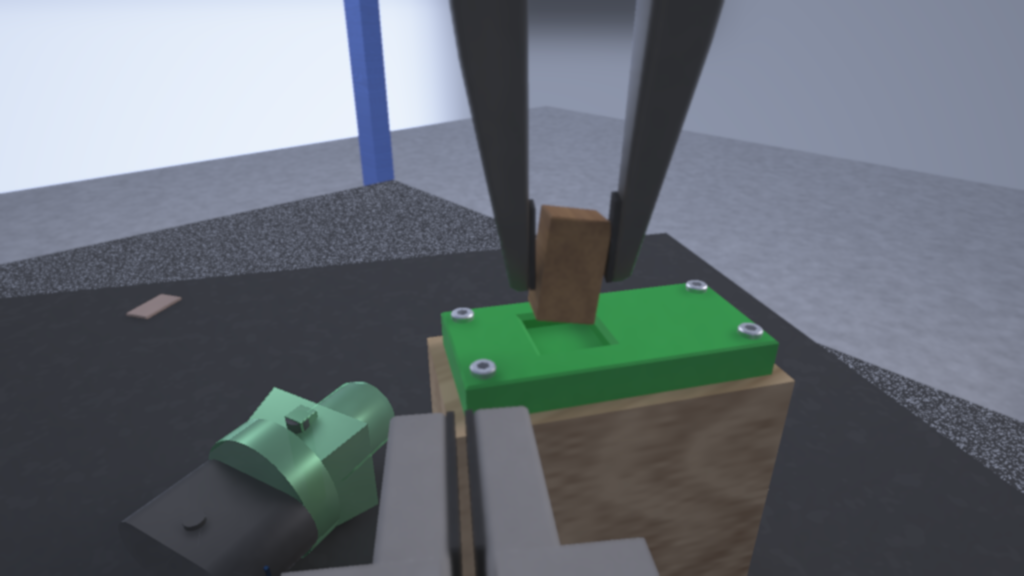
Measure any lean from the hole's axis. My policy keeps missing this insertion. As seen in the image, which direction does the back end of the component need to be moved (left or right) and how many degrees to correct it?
Left, 6.3 degrees
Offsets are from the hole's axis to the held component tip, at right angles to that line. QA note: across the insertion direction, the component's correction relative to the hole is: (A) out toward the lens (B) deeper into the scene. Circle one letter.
B
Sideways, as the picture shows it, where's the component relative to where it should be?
Too far left
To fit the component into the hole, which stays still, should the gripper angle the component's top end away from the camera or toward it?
Angle the top end 8.6 degrees toward the camera.
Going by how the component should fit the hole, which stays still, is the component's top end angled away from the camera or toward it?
The top end is angled 8.6 degrees away from the camera.
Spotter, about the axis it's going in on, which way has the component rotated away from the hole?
Clockwise
